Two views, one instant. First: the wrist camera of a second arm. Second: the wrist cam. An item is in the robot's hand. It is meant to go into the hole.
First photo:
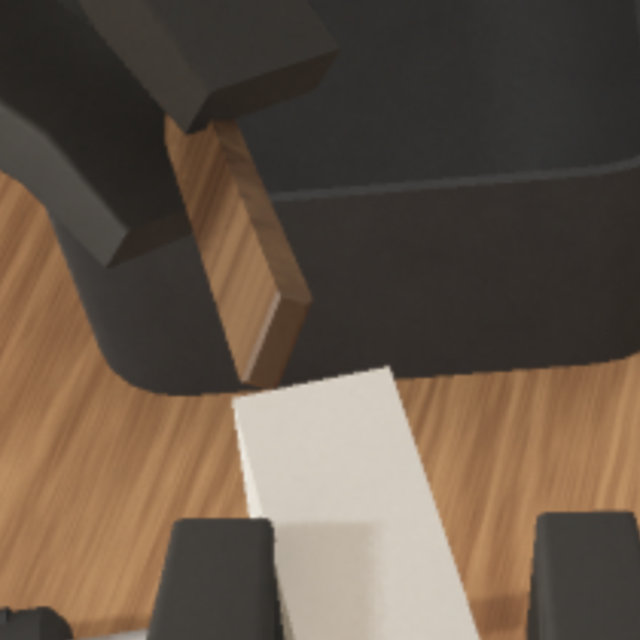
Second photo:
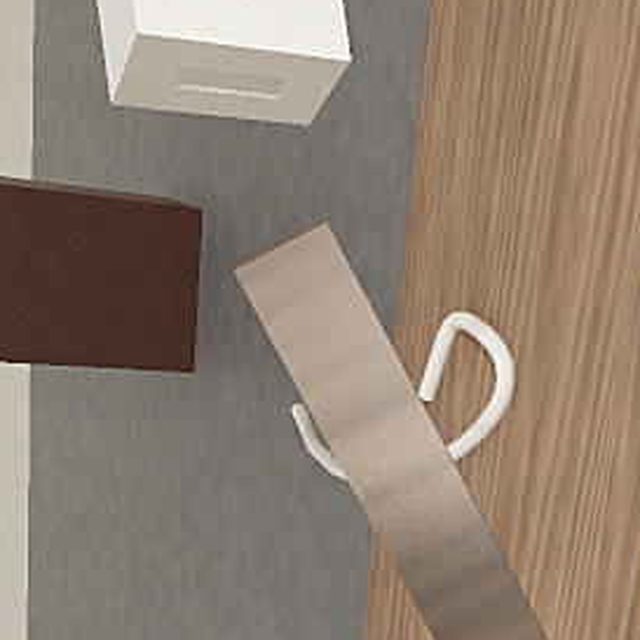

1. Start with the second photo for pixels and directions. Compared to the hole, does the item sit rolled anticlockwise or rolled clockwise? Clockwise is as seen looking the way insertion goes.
anticlockwise
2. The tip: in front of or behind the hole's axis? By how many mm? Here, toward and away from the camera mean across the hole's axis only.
behind, 0.4 mm
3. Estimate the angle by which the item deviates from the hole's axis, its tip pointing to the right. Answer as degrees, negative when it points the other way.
-21
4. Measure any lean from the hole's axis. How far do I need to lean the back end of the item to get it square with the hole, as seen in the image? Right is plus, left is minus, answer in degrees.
-21°
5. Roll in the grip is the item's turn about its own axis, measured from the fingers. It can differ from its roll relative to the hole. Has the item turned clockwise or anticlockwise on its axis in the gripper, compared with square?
clockwise
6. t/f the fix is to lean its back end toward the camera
true
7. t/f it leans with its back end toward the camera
false
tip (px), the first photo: [277, 343]
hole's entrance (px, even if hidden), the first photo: [317, 454]
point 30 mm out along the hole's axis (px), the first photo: [244, 201]
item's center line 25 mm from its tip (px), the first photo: [237, 236]
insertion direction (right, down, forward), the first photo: [0.26, 0.79, -0.56]
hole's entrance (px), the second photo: [230, 82]
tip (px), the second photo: [280, 245]
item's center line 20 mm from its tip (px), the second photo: [389, 447]
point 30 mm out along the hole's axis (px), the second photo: [275, 414]
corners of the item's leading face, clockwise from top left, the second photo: [236, 264], [320, 220], [324, 225], [241, 269]
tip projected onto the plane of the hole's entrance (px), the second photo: [258, 84]
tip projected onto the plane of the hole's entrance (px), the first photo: [314, 474]
